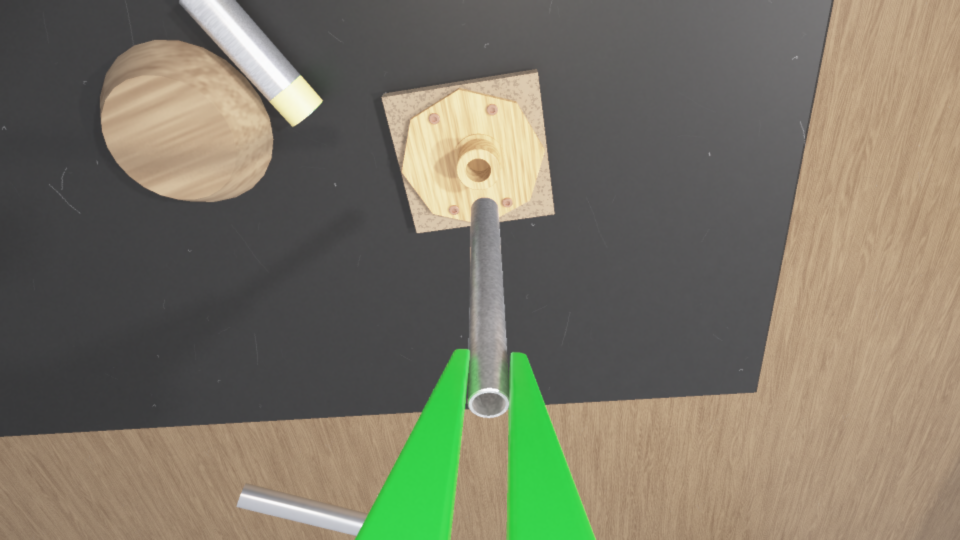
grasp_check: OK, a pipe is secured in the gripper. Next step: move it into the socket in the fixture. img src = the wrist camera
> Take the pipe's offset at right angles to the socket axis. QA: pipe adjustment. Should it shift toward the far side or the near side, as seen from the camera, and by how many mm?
Far side, 9 mm
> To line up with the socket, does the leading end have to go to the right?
no
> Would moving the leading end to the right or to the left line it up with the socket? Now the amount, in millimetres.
left, 4 mm
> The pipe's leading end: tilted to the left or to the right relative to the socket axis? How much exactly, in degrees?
left, 2°
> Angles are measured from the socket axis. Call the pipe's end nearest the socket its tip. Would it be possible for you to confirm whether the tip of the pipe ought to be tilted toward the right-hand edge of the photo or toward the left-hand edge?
It ought to be tilted toward the right-hand edge.
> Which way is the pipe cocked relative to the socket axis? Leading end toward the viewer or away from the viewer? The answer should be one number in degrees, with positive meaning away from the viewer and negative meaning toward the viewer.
-3
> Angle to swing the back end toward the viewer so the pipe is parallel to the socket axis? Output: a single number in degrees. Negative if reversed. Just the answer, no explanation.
3
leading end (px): [484, 209]
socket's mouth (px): [478, 170]
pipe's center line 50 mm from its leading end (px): [486, 292]
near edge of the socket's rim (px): [478, 158]
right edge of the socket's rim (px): [491, 171]
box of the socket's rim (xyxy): [465, 158, 491, 182]
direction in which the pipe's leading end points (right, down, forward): [-0.02, -0.57, 0.82]
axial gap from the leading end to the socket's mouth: 55 mm
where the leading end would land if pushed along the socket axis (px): [487, 153]
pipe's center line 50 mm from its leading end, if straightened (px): [481, 285]
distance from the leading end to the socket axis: 9 mm
